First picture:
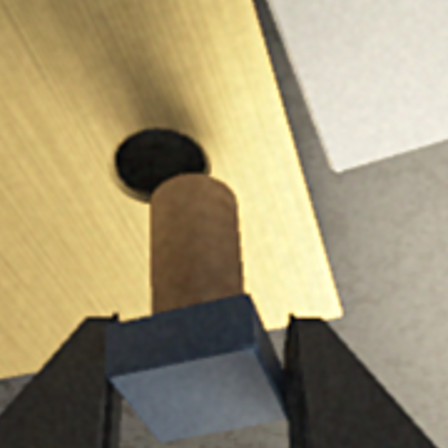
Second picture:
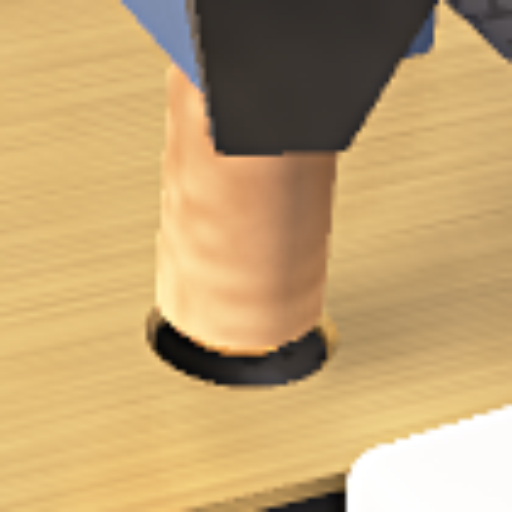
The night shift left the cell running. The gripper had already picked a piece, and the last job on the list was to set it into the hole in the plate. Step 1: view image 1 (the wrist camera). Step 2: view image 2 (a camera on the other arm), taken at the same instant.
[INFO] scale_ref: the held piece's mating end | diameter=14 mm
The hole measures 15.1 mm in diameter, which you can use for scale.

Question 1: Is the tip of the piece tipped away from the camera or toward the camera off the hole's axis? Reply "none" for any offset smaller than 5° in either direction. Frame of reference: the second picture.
none
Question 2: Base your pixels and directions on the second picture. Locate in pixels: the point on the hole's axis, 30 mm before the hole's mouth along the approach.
[264, 18]
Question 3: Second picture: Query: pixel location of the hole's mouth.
[242, 333]
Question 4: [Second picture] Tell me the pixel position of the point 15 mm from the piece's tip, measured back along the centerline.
[250, 166]
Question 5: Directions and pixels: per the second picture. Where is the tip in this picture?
[238, 319]
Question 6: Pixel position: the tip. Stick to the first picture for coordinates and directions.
[193, 198]
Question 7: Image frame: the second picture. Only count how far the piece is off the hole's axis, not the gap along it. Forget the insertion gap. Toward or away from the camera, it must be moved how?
Away from the camera
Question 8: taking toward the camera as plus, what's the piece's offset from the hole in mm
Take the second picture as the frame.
+5.7 mm
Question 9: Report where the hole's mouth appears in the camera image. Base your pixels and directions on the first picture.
[159, 168]
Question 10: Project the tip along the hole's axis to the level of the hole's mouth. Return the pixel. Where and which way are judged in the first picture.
[193, 176]
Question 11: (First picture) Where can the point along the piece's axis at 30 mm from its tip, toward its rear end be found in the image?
[200, 353]
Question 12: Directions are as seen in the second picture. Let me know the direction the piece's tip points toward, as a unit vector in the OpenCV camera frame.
[-0.08, 0.72, 0.68]
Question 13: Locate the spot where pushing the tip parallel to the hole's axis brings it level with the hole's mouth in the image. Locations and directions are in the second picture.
[234, 369]
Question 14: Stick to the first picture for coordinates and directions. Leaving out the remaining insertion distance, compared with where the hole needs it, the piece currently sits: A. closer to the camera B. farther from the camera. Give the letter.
B
